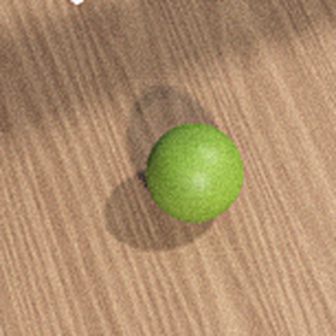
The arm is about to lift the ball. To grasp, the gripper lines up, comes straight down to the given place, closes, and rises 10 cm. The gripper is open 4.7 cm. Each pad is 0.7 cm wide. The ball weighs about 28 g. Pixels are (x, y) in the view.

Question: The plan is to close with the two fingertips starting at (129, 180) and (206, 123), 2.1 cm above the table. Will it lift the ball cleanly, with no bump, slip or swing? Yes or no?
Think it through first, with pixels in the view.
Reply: Way in: clear.
The fingers overlap it by 1.9 cm from their tips.
They meet a corner or a slope.
That's too steep for friction to hold.
Answer: No
